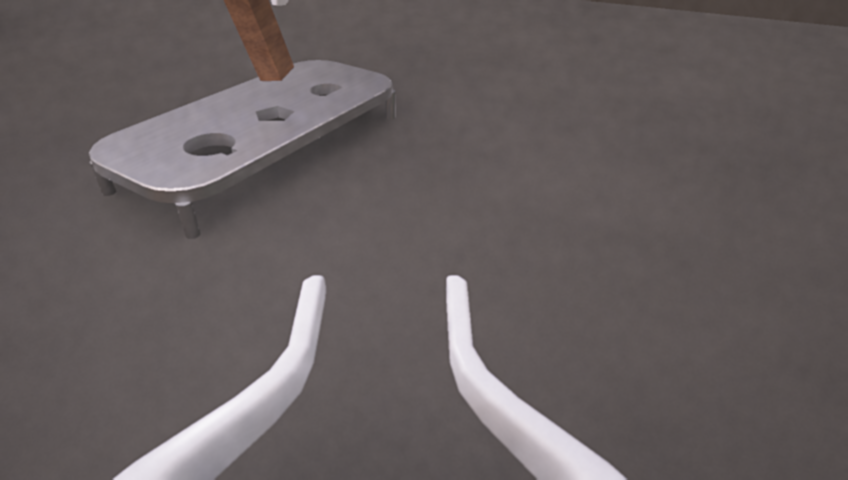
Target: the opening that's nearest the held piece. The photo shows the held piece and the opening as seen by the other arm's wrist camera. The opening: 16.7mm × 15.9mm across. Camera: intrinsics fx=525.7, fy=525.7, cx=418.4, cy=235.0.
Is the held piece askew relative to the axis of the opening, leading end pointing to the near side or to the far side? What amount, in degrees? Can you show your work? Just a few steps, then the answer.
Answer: If it were straight, the held piece would be seen about 71° from end-on
It's seen about 58° from end-on
Its rear end leans 71 - 58 = 13° to the near side, so its leading end points to the far side
=> far side, 13°

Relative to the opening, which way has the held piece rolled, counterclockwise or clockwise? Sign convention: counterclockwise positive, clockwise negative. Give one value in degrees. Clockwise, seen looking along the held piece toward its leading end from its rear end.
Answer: -14

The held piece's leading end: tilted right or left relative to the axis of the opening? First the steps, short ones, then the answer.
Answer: Leading end at (276, 72)
20 mm back along its center line: (258, 28)
If it were straight, that would be at (269, 22)
The difference has a component of 12.3 px left
At about 2.67 px/mm, that's 12.3 / 2.67 = 4.6 mm
Its rear end leans asin(4.6 / 20) = 13° that way, so its leading end points right
=> right

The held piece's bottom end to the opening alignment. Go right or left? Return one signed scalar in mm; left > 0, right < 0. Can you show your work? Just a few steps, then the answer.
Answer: Leading end at (276, 72), opening at (274, 114)
Gap along the axis ≈ 16.3 mm
Pushed straight in, it lands at (281, 109)
Its miss has a component of 8.0 px right
Scale that way ≈ 2.4 px/mm
Offset = 8.0 / 2.4 = 3.3 mm
=> 3.3

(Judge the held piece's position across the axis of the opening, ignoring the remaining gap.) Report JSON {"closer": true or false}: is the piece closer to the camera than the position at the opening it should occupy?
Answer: {"closer": false}
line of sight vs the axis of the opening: 67°
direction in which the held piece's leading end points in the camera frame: [0.14, 0.59, 0.80]
